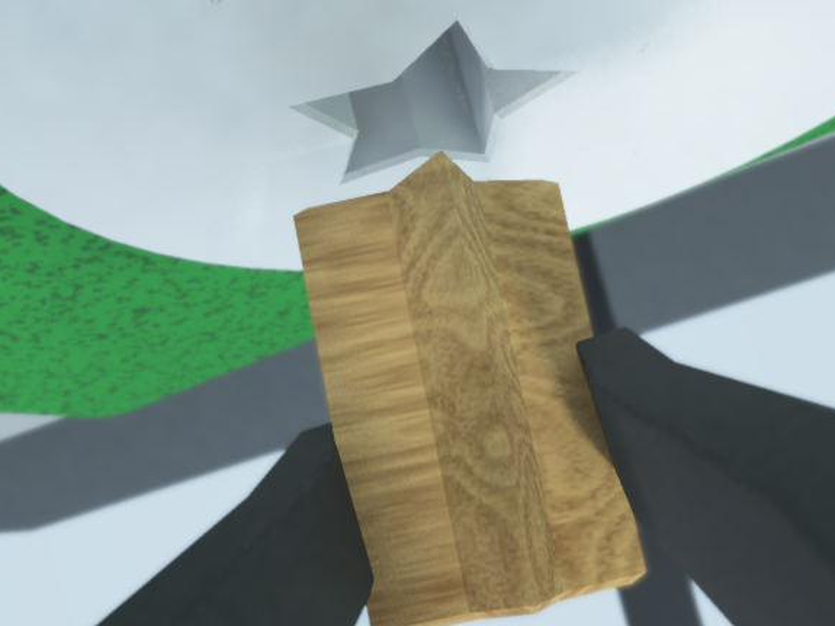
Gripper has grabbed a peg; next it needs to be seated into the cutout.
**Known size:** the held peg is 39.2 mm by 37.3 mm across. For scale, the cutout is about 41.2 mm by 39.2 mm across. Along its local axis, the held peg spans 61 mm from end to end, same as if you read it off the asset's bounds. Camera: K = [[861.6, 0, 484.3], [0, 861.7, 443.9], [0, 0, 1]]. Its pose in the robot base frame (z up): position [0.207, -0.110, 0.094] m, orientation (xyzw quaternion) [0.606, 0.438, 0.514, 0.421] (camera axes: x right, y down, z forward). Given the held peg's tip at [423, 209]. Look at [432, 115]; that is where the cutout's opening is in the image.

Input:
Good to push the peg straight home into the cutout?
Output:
No. Swing the peg's tail end 3 degrees right, pivoting on its tip. Roll it 3 degrees clockwise, as seen from its tail end. Move the peg 5.1 mm right and 1.4 mm to the far side. Then slide it straight in.
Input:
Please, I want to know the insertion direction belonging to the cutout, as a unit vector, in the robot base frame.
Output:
[0.00, 0.00, -1.00]
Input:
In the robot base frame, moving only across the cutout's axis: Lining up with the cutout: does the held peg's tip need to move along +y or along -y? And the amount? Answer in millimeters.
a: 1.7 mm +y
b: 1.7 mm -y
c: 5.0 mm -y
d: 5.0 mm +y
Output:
d
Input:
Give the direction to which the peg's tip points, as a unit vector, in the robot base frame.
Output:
[0.00, 0.05, -1.00]
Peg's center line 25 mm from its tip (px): [456, 368]
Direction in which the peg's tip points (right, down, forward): [-0.20, -0.97, 0.11]
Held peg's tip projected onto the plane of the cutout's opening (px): [399, 119]
